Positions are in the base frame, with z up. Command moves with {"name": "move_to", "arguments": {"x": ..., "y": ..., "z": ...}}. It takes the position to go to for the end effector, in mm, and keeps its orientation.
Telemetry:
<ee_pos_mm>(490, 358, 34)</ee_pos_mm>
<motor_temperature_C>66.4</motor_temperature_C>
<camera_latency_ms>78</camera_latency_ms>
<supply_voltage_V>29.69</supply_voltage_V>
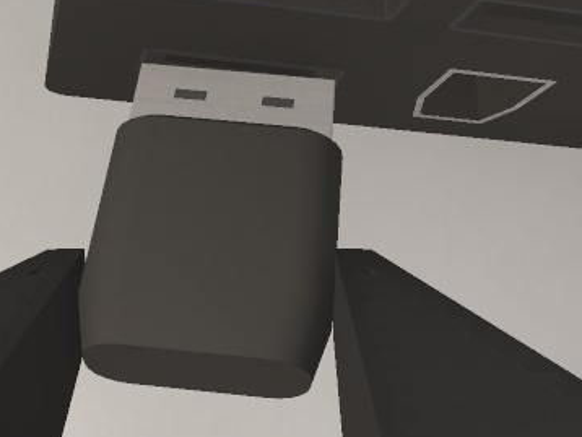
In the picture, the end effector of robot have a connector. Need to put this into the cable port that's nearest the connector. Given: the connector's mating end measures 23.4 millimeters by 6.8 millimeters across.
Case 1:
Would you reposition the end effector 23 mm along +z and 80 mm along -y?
{"name": "move_to", "arguments": {"x": 490, "y": 278, "z": 57}}
